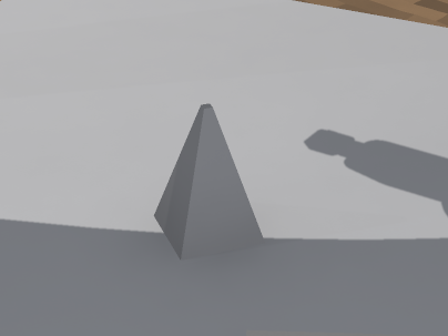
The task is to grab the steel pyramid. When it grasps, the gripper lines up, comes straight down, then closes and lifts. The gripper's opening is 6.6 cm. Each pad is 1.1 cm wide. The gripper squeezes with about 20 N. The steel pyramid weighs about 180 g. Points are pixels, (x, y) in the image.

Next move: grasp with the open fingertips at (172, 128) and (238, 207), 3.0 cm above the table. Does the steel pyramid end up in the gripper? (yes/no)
yes
